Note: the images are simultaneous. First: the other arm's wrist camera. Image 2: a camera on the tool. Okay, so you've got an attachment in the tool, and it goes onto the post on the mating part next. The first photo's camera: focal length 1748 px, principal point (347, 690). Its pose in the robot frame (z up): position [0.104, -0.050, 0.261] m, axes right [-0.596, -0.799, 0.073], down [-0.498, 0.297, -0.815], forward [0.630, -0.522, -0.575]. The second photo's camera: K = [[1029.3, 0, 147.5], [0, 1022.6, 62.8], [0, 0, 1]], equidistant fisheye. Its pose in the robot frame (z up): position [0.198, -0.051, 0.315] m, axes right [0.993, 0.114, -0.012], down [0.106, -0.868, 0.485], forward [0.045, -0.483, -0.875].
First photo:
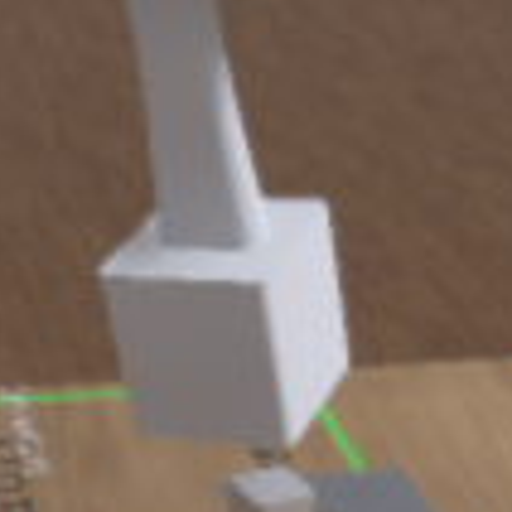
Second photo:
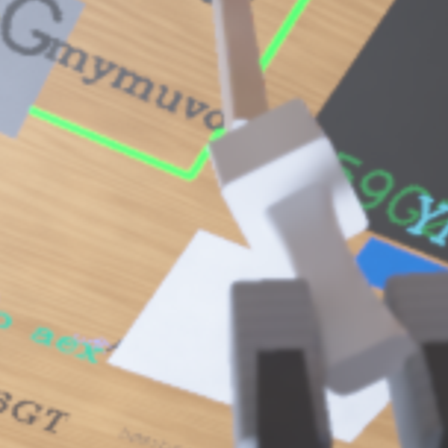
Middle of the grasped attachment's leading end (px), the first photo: (244, 399)
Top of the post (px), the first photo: (271, 485)
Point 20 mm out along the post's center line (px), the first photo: (282, 285)
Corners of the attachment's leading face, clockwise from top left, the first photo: (201, 353), (352, 362), (292, 450), (132, 437)
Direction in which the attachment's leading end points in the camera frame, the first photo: [0.13, 0.77, 0.62]
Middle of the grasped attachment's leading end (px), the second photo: (274, 161)
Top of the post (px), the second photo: (249, 138)
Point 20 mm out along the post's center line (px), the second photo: (259, 216)
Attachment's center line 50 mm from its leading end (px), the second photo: (361, 346)
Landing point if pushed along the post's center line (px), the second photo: (269, 132)
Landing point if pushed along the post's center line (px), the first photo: (241, 476)

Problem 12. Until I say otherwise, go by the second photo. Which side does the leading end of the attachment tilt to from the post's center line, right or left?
Left

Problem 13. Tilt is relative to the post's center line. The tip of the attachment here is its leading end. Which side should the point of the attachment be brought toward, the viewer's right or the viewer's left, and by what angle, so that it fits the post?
The viewer's right, 7°

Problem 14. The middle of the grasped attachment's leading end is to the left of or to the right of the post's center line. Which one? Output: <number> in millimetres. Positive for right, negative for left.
3.2

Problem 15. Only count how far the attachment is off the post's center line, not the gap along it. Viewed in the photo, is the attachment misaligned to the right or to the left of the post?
Right

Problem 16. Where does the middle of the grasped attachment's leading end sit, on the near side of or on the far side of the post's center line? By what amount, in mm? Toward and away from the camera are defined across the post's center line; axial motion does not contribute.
Near side, 0.6 mm

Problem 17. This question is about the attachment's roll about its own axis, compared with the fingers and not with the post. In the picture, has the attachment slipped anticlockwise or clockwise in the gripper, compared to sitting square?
anticlockwise

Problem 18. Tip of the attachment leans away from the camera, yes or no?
Yes

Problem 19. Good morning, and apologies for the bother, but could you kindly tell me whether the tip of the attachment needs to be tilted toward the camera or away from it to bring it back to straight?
Toward
